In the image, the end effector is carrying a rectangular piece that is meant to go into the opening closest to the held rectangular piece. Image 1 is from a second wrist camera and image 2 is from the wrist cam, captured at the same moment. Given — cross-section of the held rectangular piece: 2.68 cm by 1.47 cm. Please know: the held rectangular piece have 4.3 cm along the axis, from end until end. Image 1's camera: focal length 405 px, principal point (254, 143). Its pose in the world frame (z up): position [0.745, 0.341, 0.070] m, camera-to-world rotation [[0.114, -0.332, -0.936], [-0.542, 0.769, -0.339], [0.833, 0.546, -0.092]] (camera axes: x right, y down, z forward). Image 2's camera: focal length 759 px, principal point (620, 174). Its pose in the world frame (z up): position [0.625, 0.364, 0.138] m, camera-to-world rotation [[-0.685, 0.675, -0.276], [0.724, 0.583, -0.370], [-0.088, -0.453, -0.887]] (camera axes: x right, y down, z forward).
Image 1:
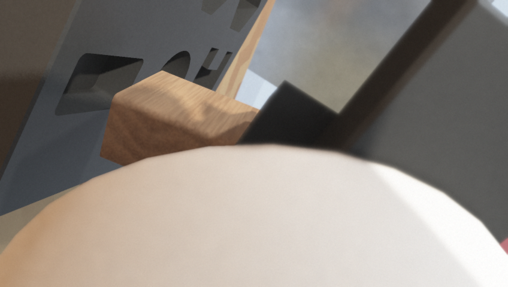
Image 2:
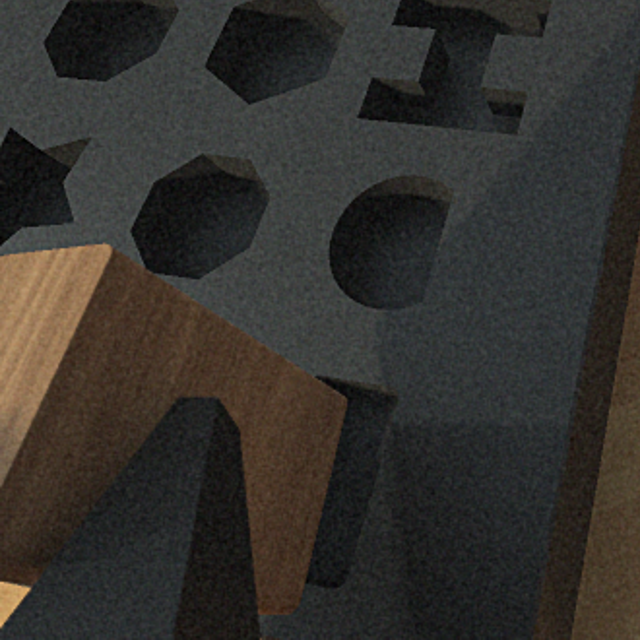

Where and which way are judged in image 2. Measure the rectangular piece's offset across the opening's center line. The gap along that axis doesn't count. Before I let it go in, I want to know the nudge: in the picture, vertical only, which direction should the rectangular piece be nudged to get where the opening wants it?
Up

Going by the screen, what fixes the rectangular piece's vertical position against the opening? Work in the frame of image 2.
Bring it higher

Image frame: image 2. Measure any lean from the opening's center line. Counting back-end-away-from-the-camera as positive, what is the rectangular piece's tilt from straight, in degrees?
10 degrees

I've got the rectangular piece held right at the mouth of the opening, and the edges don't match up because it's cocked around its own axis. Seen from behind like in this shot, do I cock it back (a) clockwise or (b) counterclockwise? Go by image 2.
a

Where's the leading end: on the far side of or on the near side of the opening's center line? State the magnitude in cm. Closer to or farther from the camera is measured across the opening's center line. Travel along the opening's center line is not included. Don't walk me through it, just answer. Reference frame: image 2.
far side, 0.03 cm

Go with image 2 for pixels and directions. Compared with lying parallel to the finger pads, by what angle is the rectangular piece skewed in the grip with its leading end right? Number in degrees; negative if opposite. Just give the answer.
+14

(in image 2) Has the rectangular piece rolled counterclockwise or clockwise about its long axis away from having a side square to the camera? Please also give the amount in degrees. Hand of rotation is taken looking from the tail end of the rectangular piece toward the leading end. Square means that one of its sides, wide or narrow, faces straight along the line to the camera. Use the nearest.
counterclockwise, 17°

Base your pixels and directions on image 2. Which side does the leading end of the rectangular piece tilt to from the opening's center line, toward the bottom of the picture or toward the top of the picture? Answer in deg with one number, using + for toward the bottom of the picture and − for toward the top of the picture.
+7
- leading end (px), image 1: (134, 109)
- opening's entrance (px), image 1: (104, 84)
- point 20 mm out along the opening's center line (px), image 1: (171, 129)
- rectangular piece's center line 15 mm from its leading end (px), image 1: (195, 134)
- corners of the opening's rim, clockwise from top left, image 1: (82, 52), (145, 59), (120, 107), (51, 116)
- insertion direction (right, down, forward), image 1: [-0.83, -0.55, 0.09]
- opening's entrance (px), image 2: (325, 475)
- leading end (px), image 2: (276, 497)
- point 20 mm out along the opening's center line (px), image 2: (255, 459)
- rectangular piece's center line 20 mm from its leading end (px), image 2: (169, 455)
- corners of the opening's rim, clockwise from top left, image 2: (308, 373), (402, 388), (343, 591), (241, 570)
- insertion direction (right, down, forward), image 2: [0.09, 0.45, 0.89]
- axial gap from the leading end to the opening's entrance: 1.13 cm
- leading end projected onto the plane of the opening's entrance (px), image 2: (314, 503)
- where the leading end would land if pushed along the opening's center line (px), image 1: (95, 83)
